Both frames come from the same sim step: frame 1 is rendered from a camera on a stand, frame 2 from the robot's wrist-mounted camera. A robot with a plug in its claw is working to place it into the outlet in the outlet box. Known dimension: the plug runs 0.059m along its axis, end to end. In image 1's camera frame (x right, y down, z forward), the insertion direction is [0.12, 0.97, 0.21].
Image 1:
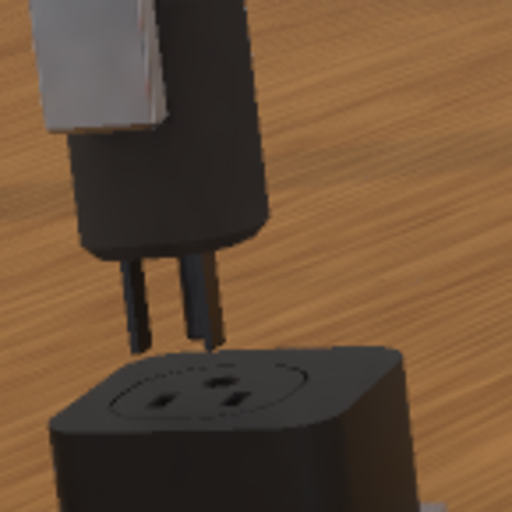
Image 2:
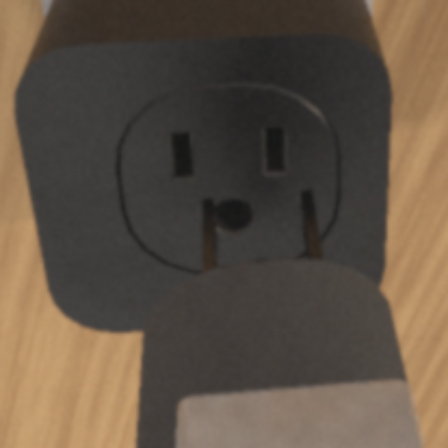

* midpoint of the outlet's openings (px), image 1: [208, 391]
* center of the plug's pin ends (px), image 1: [189, 344]
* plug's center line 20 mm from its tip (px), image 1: [174, 223]
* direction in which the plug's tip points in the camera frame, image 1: [0.12, 0.99, 0.12]
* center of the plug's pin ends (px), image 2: [260, 237]
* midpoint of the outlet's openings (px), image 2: [230, 184]
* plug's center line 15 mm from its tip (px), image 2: [268, 333]
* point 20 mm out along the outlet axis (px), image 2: [230, 293]
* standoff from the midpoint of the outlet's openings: 7 mm
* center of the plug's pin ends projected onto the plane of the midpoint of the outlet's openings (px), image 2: [258, 202]
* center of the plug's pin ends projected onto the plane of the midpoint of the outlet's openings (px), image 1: [194, 386]
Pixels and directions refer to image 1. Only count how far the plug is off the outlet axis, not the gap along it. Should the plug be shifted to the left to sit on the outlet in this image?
No
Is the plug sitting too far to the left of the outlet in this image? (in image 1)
Yes
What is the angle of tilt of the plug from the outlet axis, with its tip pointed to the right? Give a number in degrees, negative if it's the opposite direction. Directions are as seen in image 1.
0
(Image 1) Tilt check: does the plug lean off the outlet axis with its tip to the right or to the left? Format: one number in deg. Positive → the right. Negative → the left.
0
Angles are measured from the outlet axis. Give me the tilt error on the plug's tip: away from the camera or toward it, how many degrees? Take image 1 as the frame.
Toward the camera, 5°
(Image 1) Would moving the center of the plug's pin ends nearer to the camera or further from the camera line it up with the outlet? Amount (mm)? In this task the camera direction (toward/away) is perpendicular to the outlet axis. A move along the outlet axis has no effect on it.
nearer, 5 mm
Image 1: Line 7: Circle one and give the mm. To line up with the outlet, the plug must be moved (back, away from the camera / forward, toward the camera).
Forward, toward the camera, 5 mm
